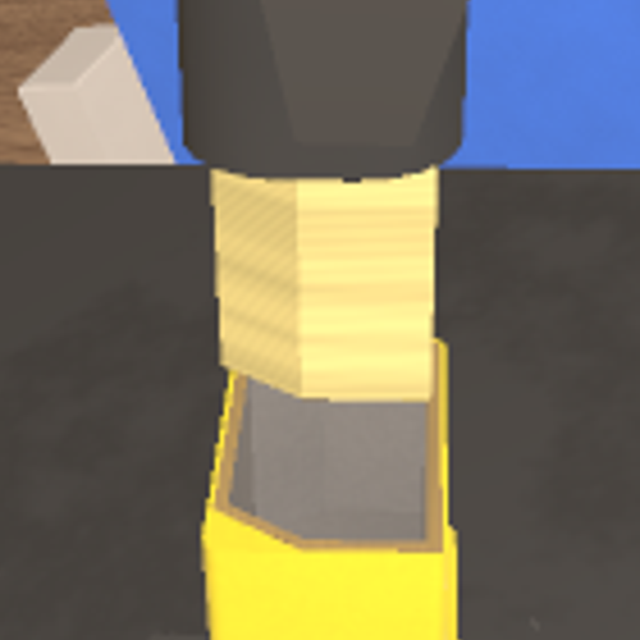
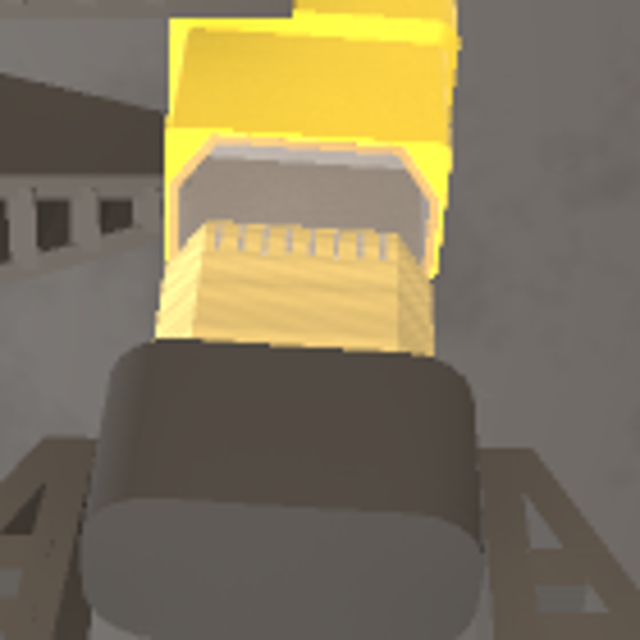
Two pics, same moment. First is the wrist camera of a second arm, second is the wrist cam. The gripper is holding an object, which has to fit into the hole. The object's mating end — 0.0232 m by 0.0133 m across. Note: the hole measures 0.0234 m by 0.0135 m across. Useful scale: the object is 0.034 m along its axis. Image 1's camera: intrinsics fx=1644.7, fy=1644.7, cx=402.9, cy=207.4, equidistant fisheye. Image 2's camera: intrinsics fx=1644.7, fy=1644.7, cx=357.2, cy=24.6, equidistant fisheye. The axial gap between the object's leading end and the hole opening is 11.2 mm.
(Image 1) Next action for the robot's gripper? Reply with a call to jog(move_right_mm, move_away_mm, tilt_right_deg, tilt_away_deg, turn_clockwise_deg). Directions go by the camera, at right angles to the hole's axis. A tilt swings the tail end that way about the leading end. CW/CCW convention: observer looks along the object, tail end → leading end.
jog(0.0, 0.1, 0, 0, 0)
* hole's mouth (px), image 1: [333, 435]
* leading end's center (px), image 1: [331, 303]
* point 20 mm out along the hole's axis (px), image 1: [331, 187]
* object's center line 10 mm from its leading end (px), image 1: [330, 171]
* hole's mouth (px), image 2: [303, 207]
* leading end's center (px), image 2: [298, 284]
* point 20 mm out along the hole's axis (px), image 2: [295, 352]
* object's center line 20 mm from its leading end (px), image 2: [288, 448]
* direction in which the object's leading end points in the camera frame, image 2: [0.01, -0.52, 0.86]
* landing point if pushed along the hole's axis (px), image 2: [302, 207]
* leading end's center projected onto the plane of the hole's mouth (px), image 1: [333, 436]
